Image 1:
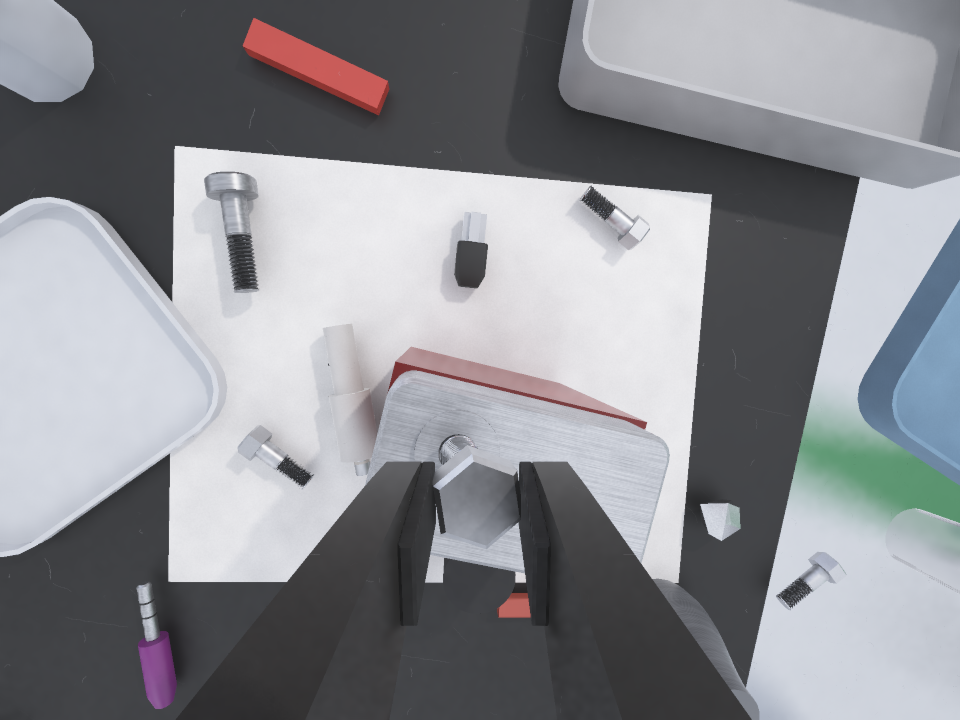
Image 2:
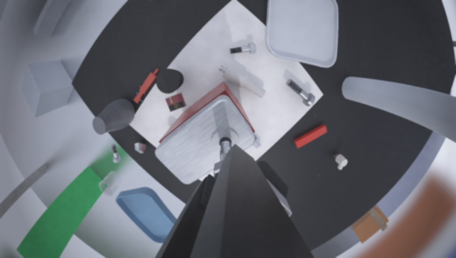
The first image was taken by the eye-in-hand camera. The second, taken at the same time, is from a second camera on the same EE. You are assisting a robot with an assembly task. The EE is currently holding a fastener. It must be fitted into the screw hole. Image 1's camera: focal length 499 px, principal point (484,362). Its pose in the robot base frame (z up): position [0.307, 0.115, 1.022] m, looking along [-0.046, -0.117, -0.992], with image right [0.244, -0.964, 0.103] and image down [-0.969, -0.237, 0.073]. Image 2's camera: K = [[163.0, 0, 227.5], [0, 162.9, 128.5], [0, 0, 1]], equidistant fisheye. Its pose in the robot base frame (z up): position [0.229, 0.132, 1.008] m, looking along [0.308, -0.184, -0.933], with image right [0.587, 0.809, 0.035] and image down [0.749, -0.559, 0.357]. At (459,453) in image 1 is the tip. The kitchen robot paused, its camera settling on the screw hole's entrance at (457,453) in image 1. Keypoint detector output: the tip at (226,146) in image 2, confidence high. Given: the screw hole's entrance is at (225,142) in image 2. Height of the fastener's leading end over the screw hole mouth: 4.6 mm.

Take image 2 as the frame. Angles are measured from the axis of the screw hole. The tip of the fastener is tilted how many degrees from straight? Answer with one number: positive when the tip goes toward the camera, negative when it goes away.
+3°
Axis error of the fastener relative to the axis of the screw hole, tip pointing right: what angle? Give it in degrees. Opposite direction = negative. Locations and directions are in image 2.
1
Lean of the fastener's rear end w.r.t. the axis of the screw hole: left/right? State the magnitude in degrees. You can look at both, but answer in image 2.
Left, 1°
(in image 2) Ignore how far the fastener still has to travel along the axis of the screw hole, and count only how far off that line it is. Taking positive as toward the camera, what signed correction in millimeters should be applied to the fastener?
+1 mm
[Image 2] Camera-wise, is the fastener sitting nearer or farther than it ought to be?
farther
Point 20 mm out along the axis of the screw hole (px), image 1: (462,475)
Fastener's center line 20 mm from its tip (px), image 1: (468,475)
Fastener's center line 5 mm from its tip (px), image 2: (226,149)
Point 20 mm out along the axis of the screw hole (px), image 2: (226,155)
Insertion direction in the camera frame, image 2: [-0.03, -0.36, 0.93]
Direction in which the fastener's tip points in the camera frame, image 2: [-0.02, -0.40, 0.92]
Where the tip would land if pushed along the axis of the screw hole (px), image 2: (226,143)
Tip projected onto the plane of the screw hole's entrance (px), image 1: (458,449)
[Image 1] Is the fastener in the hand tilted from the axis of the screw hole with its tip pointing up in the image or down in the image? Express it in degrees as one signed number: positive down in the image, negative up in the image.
1
